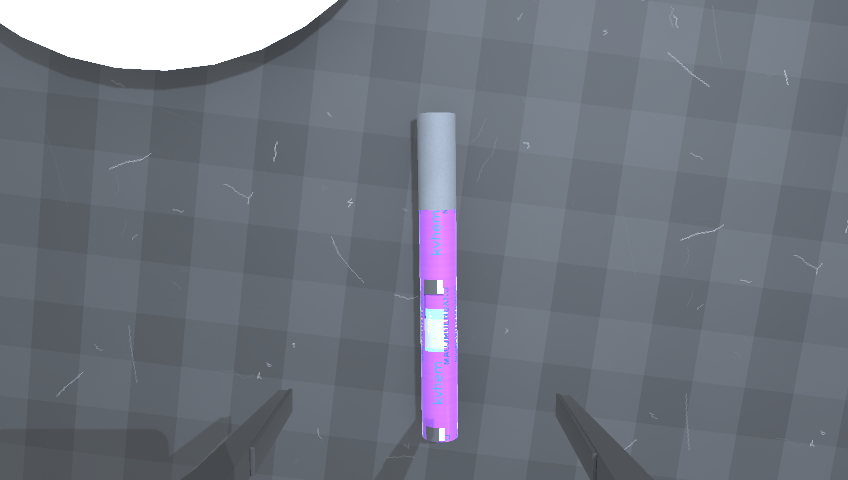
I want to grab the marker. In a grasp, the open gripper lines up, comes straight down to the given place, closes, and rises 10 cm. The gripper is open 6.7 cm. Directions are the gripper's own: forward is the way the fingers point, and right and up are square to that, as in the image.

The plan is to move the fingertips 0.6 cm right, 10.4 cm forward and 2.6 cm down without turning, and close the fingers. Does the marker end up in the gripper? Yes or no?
No

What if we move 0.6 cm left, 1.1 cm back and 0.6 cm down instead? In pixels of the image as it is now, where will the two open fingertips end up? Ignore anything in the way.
(255, 438) and (536, 443)

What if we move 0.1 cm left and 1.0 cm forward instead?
(296, 386) and (543, 390)

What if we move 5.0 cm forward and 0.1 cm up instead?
(325, 344) and (524, 348)

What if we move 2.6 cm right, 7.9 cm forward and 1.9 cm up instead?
(405, 279) and (582, 281)
